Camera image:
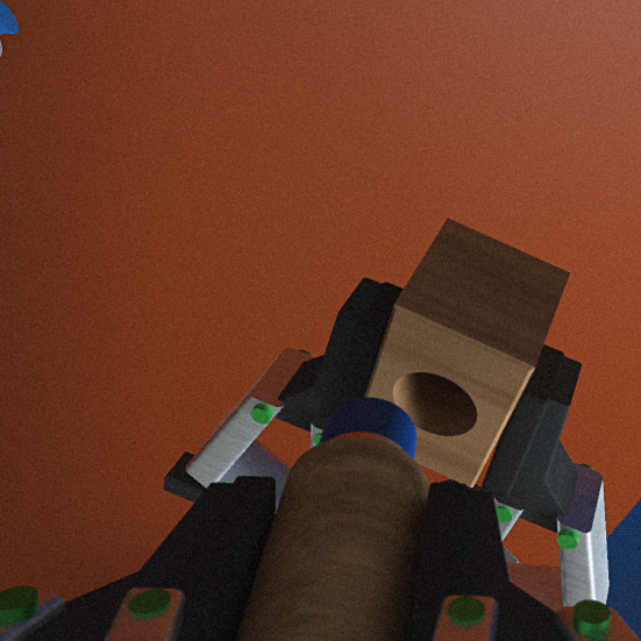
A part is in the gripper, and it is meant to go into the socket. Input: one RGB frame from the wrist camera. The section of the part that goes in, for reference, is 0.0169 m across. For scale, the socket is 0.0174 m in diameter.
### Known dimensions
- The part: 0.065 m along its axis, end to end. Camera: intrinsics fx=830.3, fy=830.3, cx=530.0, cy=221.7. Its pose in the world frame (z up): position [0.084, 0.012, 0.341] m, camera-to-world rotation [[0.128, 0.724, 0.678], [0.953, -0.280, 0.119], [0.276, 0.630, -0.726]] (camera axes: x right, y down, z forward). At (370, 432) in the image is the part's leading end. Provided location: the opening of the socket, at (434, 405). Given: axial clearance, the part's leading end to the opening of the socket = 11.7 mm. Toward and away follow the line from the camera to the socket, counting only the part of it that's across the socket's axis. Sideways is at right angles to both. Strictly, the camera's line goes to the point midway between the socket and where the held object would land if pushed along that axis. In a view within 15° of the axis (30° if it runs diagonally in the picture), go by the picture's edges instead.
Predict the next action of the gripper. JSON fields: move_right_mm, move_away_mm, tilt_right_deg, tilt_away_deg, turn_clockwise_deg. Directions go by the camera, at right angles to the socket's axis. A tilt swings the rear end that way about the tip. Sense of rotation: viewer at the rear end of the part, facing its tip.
{"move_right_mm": 8.3, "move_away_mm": -0.4, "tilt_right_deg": -12, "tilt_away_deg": 16, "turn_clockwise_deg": 0}
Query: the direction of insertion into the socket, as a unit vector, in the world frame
[0.16, 0.50, -0.85]
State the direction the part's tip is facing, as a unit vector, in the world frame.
[0.29, 0.19, -0.94]
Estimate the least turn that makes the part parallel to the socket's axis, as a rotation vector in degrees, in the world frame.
[18, 6, 7]
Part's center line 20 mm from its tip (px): (354, 514)
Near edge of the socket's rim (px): (448, 379)
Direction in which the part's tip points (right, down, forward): [-0.04, -0.43, 0.90]
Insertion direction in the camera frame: [0.26, -0.56, 0.79]
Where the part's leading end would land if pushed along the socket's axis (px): (395, 386)
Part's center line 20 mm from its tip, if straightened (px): (320, 525)
